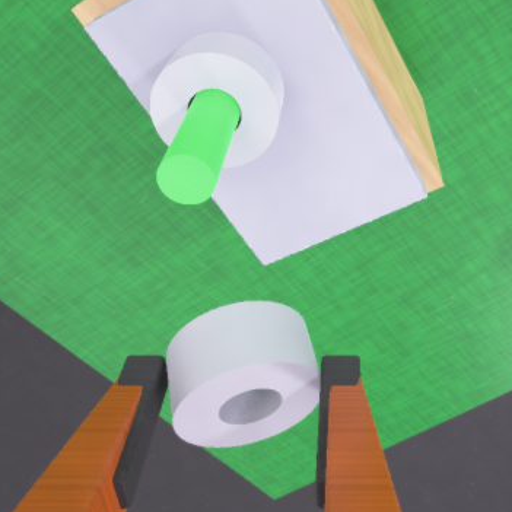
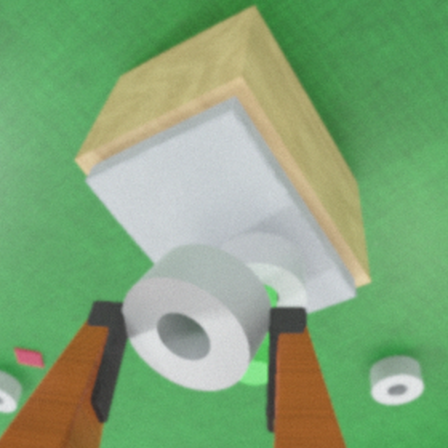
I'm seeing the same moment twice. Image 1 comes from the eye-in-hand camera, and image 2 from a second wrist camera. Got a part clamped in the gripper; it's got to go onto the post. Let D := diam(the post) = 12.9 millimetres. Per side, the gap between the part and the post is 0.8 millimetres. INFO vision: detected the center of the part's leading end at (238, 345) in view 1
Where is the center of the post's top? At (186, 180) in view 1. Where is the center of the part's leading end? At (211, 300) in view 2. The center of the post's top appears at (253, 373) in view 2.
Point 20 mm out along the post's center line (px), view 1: (162, 235)
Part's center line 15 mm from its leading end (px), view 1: (249, 400)
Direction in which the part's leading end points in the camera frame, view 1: [-0.30, -0.64, 0.71]
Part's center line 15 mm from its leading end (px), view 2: (186, 333)
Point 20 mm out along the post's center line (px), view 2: (250, 425)
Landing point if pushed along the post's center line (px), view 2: (214, 279)
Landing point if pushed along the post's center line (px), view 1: (242, 322)
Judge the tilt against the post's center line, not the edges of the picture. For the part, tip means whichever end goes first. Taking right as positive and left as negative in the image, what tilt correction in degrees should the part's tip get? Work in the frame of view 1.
20°
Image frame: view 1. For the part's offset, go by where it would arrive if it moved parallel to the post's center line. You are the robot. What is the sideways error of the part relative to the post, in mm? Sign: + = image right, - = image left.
+22 mm
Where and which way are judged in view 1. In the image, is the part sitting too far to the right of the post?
Yes
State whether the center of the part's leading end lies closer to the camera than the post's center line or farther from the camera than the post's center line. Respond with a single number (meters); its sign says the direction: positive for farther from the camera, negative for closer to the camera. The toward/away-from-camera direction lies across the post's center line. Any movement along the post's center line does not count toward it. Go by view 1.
0.037
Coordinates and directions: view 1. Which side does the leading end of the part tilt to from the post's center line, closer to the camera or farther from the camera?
Closer
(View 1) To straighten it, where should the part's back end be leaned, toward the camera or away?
It should be leaned toward the camera.
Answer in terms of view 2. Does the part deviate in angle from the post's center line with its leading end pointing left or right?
Right
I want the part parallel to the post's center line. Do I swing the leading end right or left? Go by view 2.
Left
